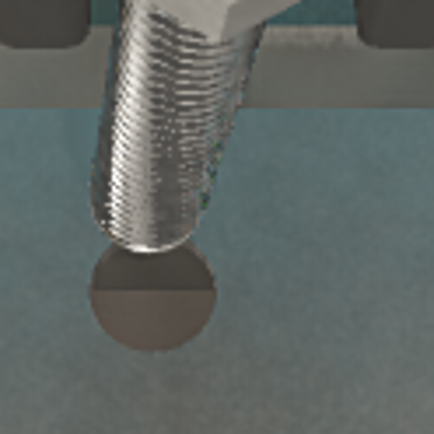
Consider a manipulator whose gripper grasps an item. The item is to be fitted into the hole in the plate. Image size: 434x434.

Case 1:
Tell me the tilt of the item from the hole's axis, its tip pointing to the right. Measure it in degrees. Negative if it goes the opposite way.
-6
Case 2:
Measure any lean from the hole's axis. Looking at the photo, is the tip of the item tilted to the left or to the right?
To the left.
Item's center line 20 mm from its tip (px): (172, 92)
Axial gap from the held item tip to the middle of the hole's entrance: 17 mm
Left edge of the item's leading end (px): (89, 202)
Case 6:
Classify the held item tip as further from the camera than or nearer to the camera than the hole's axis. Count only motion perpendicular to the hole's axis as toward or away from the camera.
Further
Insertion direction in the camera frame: [0.00, 0.19, 0.98]
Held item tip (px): (147, 198)
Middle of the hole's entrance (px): (153, 290)
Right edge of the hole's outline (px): (216, 284)
